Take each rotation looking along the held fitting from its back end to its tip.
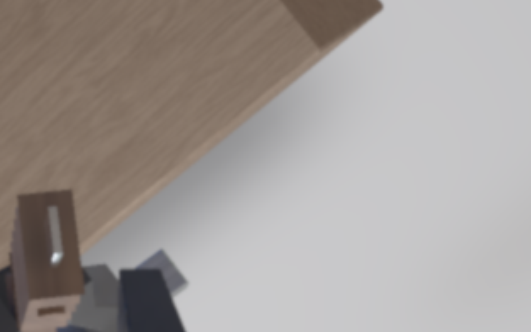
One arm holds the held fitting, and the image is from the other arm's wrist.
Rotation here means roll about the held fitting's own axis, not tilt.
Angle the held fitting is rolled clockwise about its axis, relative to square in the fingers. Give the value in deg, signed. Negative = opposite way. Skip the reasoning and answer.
-29
